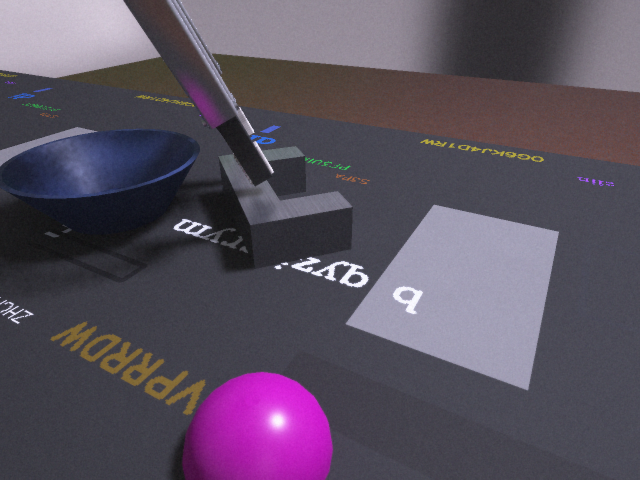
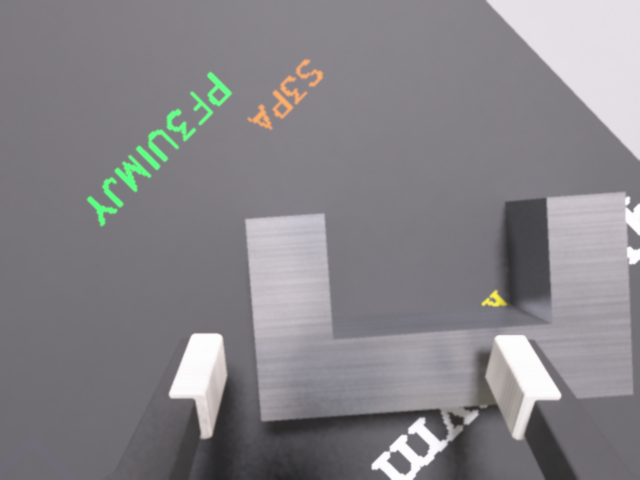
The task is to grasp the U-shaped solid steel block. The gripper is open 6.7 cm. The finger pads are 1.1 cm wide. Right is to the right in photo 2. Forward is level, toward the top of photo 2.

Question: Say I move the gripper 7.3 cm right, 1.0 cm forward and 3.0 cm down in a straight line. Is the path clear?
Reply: No
